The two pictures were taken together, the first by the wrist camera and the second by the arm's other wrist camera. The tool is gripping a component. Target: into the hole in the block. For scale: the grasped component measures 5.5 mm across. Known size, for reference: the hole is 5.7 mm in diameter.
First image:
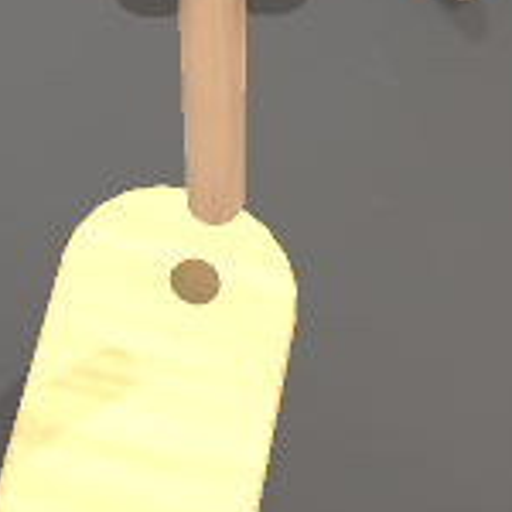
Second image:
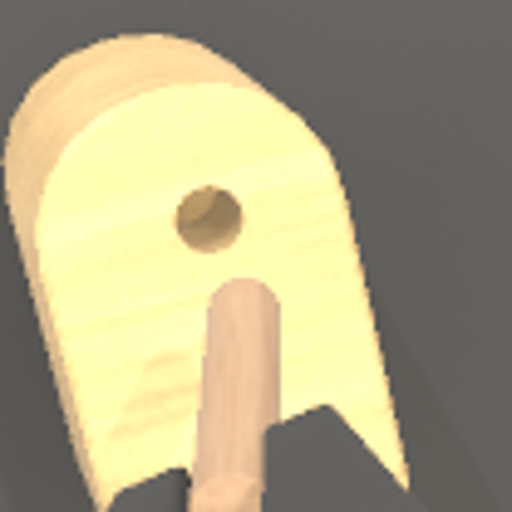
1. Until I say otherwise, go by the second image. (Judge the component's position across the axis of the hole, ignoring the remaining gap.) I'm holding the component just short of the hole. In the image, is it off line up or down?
down

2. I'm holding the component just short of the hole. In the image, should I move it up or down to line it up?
up
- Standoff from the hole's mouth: 21 mm

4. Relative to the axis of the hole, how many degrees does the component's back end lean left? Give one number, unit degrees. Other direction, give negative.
+11

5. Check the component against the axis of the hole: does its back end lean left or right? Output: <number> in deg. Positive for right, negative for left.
-11

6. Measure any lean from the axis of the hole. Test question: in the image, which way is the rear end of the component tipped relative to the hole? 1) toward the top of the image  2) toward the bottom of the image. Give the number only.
2

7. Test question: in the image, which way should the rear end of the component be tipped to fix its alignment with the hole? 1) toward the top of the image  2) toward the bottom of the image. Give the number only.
1
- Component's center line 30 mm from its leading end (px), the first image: (212, 15)
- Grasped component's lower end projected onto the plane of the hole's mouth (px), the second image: (199, 253)
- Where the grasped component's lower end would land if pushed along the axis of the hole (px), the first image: (177, 298)
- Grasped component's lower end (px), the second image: (244, 311)
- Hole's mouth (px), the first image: (195, 281)
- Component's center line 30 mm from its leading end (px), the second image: (237, 449)
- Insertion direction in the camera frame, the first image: [-0.20, 0.50, 0.84]
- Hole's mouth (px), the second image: (209, 219)
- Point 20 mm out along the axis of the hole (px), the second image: (251, 270)
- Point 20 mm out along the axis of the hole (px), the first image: (231, 190)
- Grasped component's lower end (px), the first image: (215, 201)

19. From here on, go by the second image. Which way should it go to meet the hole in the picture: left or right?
Right

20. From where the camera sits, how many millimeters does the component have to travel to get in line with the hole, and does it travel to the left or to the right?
1 mm, to the right

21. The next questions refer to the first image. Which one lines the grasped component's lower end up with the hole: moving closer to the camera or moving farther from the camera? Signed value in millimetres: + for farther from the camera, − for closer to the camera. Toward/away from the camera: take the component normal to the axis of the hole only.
+3
